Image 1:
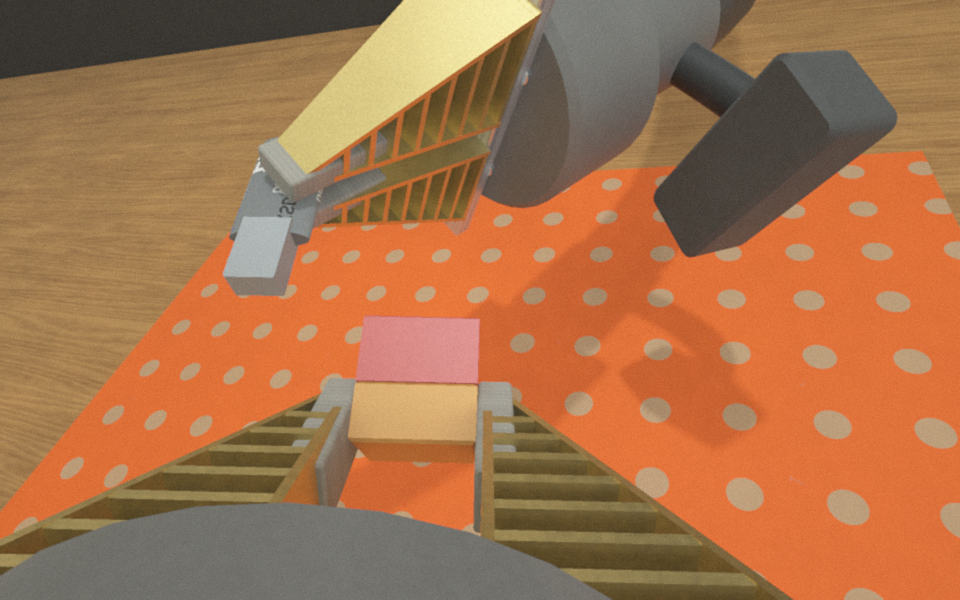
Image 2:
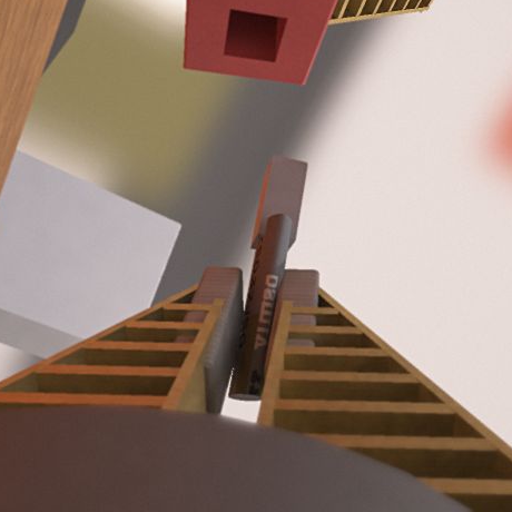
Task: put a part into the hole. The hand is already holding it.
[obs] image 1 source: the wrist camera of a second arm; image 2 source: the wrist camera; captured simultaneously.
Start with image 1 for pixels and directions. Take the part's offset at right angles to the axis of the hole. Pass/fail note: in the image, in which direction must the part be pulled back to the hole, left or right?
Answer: Right

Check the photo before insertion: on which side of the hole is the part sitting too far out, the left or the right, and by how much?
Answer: The left, 34.5 mm
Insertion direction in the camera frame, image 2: [-0.01, -0.92, 0.39]
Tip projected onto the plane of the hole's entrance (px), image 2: (286, 144)

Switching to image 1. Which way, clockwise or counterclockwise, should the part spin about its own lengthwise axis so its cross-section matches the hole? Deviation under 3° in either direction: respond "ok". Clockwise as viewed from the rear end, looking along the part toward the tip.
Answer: ok
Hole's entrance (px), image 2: (254, 37)
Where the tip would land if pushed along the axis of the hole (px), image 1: (248, 309)
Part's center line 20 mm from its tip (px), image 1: (278, 210)
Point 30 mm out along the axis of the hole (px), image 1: (435, 215)
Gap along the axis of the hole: 4.9 mm
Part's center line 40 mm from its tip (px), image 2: (246, 391)
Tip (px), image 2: (285, 168)
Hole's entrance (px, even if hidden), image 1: (426, 335)
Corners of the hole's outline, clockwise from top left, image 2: (230, 8), (287, 18), (275, 62), (223, 55)

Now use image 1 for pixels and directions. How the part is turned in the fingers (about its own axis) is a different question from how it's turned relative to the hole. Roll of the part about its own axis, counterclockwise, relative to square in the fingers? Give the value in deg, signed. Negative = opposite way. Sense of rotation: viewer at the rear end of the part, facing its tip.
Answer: -14

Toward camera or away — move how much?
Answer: 0.9 mm away from the camera.

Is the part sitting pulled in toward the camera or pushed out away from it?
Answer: Pulled in toward the camera, 0.9 mm.
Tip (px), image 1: (253, 286)
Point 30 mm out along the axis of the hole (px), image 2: (240, 245)

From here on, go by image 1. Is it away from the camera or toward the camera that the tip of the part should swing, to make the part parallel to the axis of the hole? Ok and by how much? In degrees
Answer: Away, 7°

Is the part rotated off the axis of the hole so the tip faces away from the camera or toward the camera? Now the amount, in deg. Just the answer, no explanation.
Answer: Toward, 7°
